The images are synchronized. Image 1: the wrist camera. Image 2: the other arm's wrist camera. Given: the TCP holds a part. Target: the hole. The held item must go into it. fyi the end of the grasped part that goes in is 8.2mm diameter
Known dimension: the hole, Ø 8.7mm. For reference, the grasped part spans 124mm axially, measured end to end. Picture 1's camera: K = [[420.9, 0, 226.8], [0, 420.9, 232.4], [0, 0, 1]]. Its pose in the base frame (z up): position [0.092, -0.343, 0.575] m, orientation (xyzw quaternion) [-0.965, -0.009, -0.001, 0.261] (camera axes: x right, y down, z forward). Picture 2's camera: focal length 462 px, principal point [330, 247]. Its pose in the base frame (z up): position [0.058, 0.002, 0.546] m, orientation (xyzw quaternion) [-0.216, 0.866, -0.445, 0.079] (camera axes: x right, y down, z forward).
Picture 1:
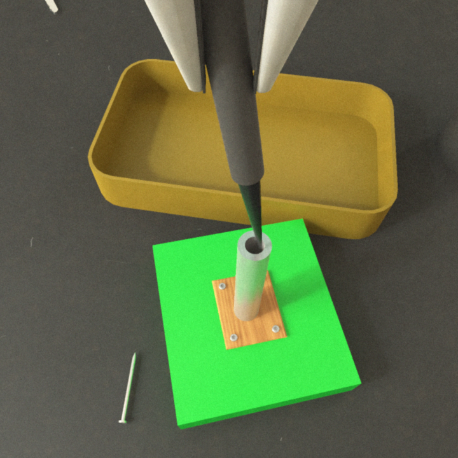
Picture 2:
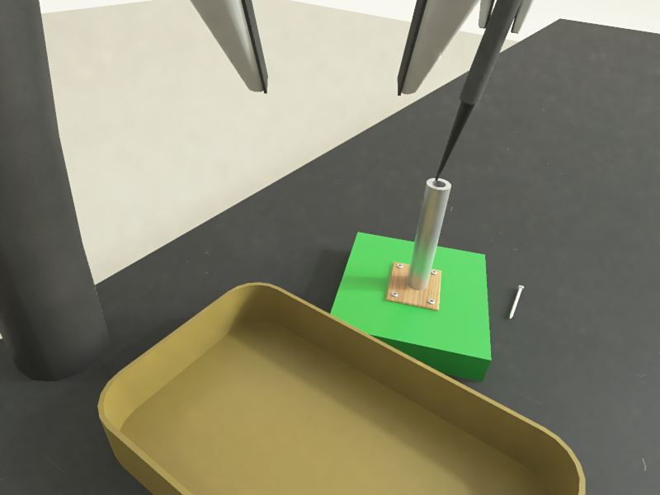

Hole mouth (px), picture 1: [254, 245]
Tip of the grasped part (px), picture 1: [260, 247]
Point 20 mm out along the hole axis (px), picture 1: [258, 220]
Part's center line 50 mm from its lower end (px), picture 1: [248, 175]
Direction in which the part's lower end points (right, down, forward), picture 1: [0.15, 0.50, 0.85]
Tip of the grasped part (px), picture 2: [436, 180]
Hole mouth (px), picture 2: [438, 183]
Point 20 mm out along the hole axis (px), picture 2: [445, 153]
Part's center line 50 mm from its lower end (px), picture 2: [467, 103]
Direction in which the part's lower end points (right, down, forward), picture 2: [-0.19, 0.75, 0.64]
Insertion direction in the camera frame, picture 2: [-0.06, 0.80, 0.59]
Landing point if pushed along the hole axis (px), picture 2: [435, 181]
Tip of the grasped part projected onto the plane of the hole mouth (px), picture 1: [260, 248]
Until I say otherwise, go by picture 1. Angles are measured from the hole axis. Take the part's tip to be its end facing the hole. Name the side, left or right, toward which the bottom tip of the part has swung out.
right
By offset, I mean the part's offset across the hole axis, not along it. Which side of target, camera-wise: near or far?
Near.
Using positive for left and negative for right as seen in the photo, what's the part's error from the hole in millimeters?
-2.6 mm
